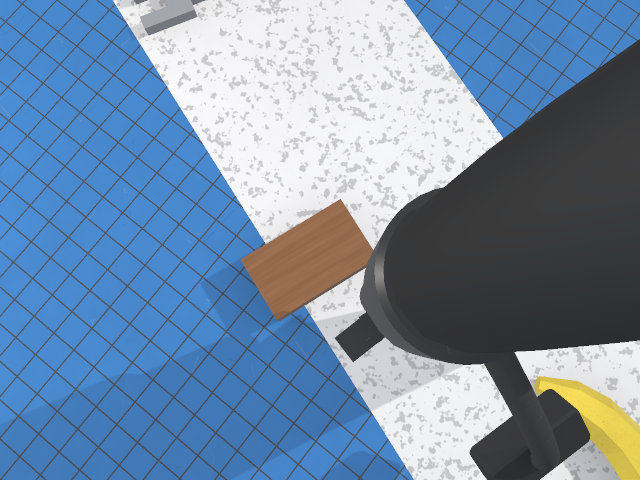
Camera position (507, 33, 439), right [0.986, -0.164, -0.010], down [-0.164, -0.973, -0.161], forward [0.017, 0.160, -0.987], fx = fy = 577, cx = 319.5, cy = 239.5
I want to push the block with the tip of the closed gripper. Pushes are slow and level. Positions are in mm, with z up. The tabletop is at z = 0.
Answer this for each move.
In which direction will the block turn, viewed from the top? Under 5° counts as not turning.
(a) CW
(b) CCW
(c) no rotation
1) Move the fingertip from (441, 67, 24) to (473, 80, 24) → c
